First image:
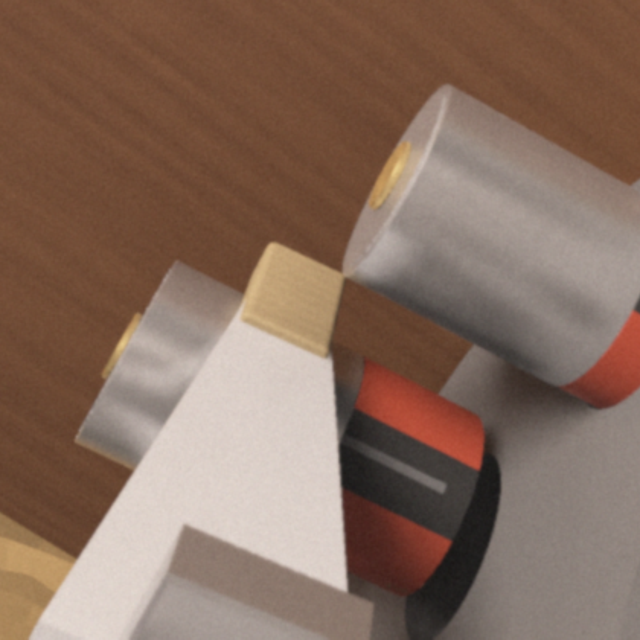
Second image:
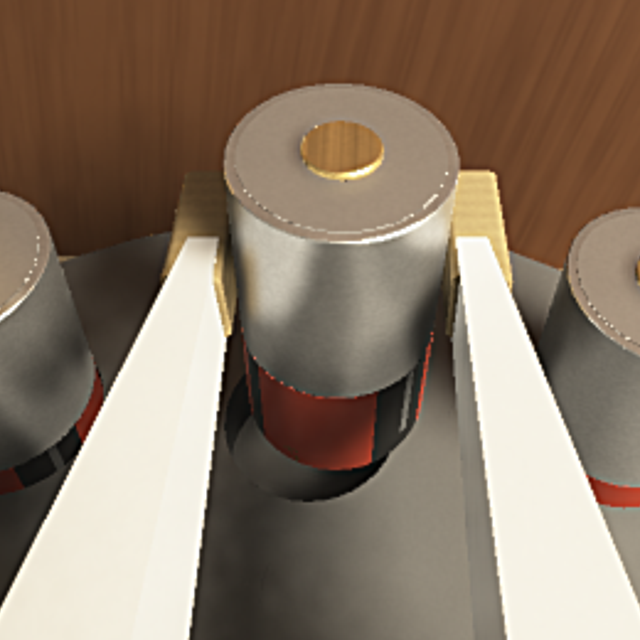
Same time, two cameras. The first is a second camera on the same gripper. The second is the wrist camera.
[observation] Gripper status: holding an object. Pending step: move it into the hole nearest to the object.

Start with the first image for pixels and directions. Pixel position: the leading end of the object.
[437, 501]
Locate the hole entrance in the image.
[451, 544]
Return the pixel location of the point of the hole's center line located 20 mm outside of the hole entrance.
[353, 496]
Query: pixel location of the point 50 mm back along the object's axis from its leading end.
[184, 376]
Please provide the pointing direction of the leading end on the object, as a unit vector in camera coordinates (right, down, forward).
[0.86, 0.49, 0.15]
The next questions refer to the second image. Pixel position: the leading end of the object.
[336, 388]
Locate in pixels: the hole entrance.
[311, 416]
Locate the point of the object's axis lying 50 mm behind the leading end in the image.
[340, 207]
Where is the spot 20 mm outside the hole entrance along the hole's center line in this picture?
[310, 358]
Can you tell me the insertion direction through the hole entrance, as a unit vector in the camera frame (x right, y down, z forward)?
[-0.04, 0.73, 0.69]
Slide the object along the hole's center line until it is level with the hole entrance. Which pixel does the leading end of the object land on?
[335, 404]
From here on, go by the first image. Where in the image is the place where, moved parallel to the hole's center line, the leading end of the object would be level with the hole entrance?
[465, 515]
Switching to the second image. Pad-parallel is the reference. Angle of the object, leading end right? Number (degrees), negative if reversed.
-2.4
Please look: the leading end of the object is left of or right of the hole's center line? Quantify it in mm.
right, 4.7 mm
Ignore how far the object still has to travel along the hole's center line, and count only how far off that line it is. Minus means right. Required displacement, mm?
4.7 mm
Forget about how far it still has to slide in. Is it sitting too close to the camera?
No
